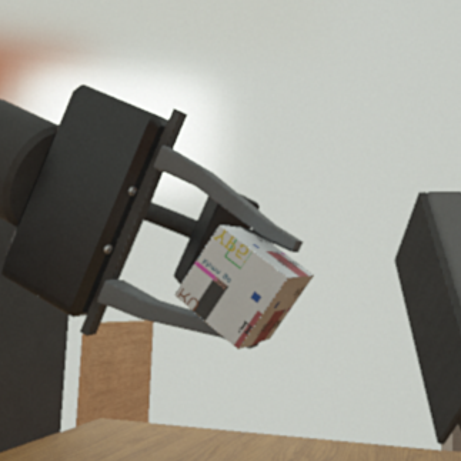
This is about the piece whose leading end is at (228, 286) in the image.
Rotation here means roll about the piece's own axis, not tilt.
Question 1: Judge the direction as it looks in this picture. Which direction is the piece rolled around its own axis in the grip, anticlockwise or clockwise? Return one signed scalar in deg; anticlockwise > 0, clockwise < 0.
-11
